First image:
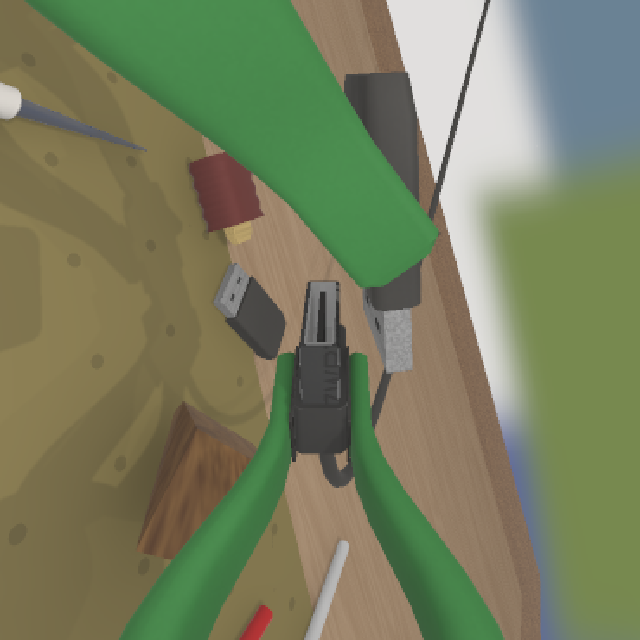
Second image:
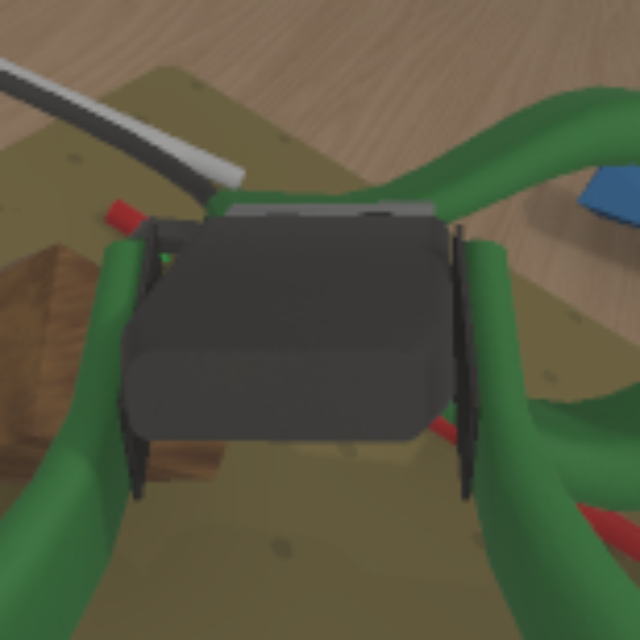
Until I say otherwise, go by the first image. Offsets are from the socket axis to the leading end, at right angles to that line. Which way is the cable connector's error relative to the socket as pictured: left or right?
Right
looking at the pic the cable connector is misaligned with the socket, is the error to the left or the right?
to the right
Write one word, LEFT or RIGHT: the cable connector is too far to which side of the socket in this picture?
RIGHT
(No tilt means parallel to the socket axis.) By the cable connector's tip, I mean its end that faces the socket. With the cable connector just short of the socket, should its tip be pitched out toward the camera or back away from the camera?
Back away from the camera
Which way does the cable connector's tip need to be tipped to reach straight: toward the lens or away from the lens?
Away from the lens, by 4°.
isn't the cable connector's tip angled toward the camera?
yes
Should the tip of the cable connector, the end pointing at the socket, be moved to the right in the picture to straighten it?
No
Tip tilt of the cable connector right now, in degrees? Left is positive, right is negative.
-4°
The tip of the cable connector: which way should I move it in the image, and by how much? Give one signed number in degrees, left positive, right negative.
4°
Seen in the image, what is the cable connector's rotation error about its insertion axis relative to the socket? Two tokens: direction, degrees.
anticlockwise 7
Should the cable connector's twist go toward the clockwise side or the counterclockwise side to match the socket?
clockwise
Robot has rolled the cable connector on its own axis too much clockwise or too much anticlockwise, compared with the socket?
anticlockwise
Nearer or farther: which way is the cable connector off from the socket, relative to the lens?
Nearer
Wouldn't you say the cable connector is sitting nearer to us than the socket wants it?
Yes
